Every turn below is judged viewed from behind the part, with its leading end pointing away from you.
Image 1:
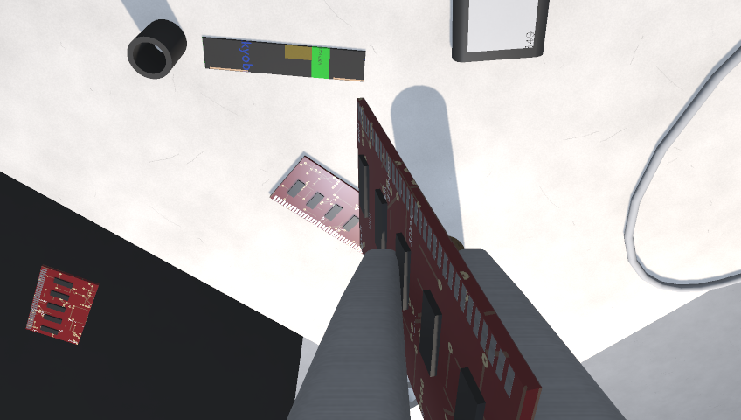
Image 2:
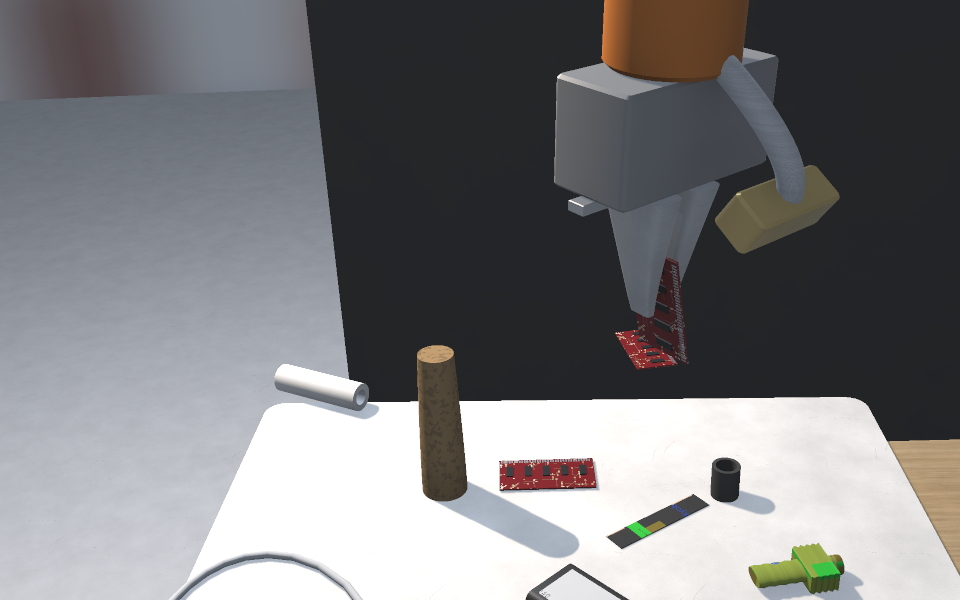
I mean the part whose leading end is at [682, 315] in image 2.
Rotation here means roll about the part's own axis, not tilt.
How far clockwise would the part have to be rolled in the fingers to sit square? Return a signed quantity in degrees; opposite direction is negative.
-14
